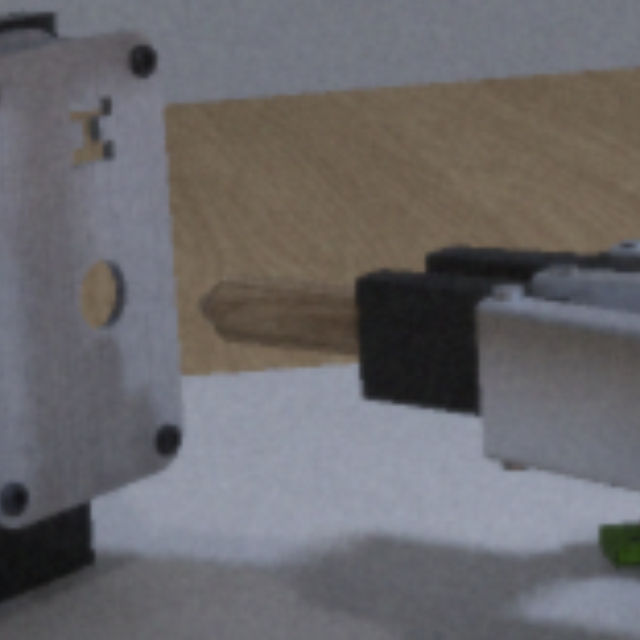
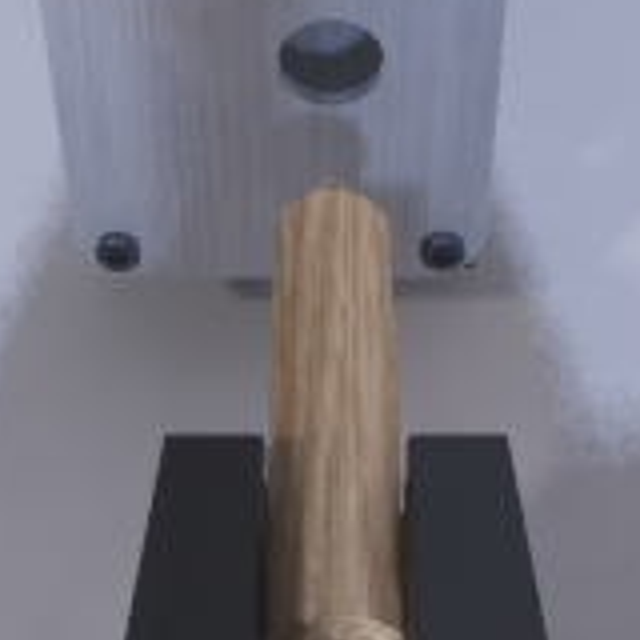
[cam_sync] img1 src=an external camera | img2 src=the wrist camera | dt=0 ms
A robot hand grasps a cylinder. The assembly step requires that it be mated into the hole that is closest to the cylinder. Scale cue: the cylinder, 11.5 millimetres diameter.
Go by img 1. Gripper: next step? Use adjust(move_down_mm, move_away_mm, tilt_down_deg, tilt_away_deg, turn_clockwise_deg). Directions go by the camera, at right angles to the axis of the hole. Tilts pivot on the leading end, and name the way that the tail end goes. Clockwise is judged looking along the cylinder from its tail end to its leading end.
adjust(0.1, 0.0, 0, 0, 0)
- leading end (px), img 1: (201, 304)
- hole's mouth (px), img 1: (103, 295)
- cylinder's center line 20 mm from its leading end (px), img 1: (297, 314)
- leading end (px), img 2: (331, 187)
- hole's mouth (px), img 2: (330, 63)
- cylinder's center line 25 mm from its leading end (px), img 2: (333, 367)
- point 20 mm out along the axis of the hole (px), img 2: (331, 178)
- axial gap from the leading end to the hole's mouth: 21.5 mm
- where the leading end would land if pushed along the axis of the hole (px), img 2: (331, 62)
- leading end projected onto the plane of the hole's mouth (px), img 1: (103, 295)
